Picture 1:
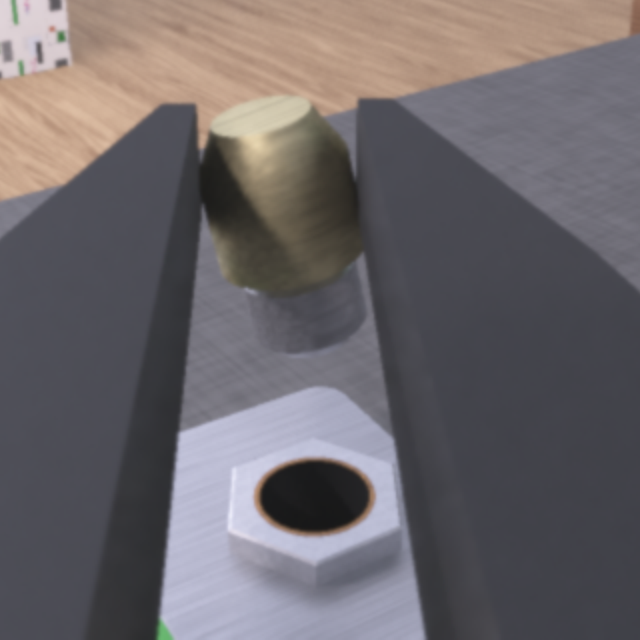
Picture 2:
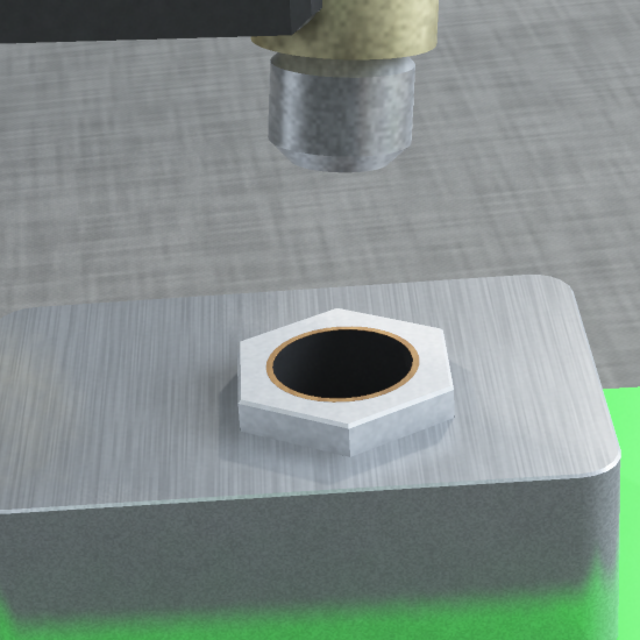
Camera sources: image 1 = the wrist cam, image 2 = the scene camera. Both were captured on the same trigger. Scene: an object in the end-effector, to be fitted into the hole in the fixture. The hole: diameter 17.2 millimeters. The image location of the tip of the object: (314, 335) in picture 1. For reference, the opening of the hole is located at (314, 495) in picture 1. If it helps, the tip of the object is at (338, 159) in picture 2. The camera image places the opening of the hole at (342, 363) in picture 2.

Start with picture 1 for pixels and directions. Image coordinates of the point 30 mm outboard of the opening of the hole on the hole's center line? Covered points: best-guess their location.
(311, 325)

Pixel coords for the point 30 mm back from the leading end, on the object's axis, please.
(268, 148)

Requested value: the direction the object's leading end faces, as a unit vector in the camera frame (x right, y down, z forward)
[0.21, 0.90, 0.38]

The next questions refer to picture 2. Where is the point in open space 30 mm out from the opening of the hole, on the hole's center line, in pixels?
(329, 138)

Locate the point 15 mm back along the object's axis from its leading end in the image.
(343, 32)

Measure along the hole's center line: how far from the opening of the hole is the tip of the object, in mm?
27.6 mm

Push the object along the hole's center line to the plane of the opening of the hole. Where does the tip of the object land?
(350, 366)

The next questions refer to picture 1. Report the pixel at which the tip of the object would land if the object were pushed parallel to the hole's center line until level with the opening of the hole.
(316, 489)

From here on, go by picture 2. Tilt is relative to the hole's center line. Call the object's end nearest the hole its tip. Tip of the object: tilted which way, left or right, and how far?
5° to the left

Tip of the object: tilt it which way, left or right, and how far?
5° to the right

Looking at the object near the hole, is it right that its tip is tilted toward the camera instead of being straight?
Yes

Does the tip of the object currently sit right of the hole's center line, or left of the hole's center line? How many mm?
right, 0.9 mm
